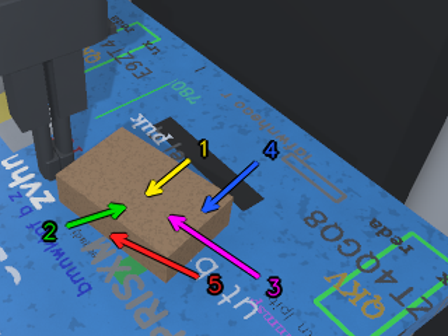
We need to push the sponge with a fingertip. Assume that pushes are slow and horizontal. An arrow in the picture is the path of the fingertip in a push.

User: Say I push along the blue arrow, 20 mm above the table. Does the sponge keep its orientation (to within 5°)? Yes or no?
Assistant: No
